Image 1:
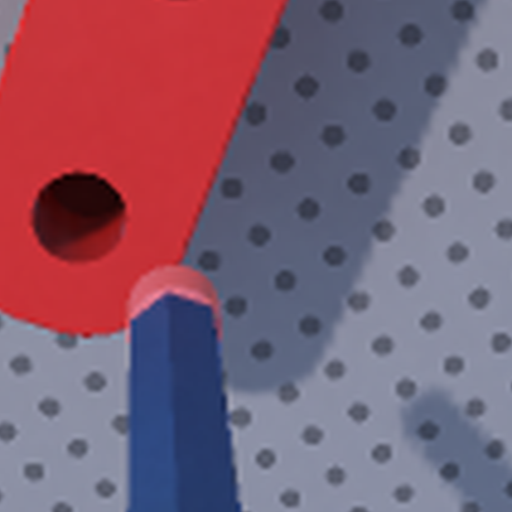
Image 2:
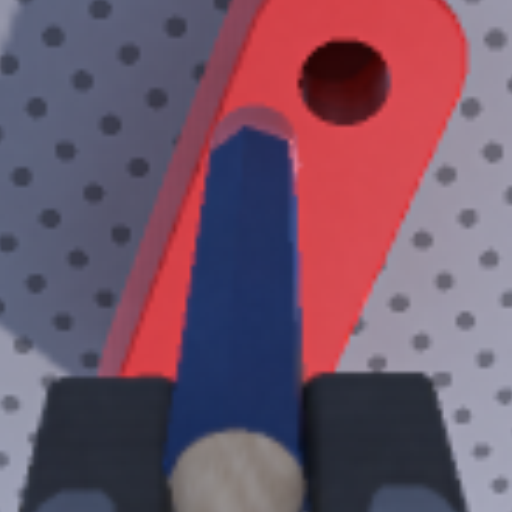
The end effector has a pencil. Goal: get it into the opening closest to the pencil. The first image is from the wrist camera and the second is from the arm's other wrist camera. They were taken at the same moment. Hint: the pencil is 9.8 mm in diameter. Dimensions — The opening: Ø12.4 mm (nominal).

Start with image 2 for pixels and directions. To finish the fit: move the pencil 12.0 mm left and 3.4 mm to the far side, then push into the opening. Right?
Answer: No. That move goes the wrong way. Move the pencil 12.0 mm right and 3.4 mm to the far side. Then slide it straight in.
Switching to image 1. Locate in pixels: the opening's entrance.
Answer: [79, 218]
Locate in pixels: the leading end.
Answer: [173, 304]
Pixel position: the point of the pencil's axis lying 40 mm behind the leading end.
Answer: [183, 475]
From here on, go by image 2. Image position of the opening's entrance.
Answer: [344, 82]
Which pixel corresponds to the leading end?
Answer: [254, 143]
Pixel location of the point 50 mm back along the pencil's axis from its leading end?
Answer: [244, 334]
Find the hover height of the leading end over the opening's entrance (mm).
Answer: 30.6 mm
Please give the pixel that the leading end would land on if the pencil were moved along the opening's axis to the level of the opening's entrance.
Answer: [251, 72]
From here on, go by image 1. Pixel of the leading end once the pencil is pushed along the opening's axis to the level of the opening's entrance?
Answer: [175, 226]
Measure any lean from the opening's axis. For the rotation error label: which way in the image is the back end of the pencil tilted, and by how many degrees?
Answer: Right, 2°
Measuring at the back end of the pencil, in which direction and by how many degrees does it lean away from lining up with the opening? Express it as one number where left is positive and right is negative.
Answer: -2°
